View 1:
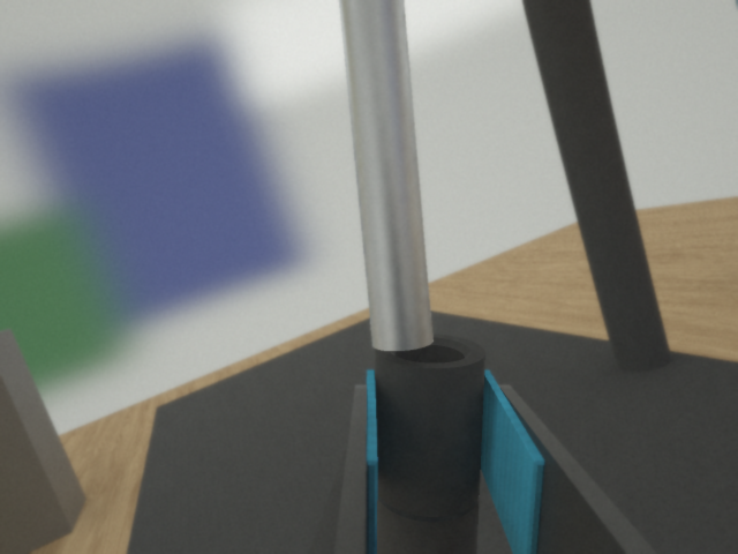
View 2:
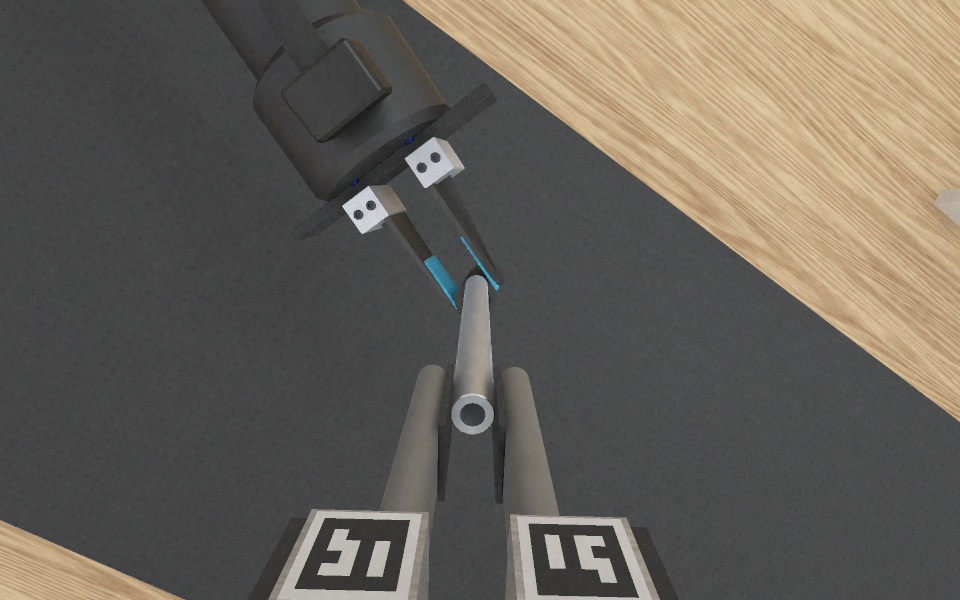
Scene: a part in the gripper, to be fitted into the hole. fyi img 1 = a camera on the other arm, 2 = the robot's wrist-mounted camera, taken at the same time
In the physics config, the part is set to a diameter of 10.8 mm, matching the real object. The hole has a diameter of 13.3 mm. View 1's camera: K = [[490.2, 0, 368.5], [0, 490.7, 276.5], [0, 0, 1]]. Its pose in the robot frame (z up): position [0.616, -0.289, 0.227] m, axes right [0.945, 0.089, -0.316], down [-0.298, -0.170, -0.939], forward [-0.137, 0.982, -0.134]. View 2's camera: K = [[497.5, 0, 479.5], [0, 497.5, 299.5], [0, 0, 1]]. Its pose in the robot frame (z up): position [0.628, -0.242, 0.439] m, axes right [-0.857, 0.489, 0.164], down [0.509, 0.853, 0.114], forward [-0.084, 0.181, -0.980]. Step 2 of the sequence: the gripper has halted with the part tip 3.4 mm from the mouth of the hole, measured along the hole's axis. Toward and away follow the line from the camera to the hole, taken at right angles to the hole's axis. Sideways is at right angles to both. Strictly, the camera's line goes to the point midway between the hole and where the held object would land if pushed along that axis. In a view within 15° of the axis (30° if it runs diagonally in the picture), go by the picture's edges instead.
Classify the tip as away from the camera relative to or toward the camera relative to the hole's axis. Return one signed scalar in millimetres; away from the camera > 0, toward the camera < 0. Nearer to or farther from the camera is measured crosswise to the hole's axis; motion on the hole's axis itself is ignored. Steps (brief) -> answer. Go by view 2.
View 2: tip at (476, 286), hole at (475, 301)
View 1: tip at (402, 342), hole at (429, 349)
Let g be the gap along the axis, d the offset away from view 2's camera, and s the offset to the right in view 2
s ≈ -3.0 mm
In view 2 it looks -7.0 mm out along the axis: 0.3 g + 0.95 d + 0.02 s = -7.0
In view 1 it looks 0.9 mm out along the axis: 0.95 g + 0.19 d + 0.24 s = 0.9
Solving: g = 3.4 mm, d = -8.4 mm
Answer: -8.4
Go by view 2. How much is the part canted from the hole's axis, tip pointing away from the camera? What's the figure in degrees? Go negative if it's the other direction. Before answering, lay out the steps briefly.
If it were straight, the part would be seen about 16° from end-on
It's seen about 14° from end-on
Its back end leans 16 - 14 = 2° toward the camera, so its tip points away from the camera
Answer: 2
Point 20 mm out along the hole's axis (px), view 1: (431, 245)
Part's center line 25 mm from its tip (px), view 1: (389, 201)
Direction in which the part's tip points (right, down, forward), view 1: [0.10, 0.99, 0.11]
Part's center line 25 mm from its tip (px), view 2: (476, 300)
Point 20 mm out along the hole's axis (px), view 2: (470, 313)
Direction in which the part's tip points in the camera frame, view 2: [0.00, -0.27, 0.96]
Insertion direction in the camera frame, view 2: [0.12, -0.27, 0.96]
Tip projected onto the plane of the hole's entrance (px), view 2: (477, 284)
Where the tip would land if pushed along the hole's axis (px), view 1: (402, 361)
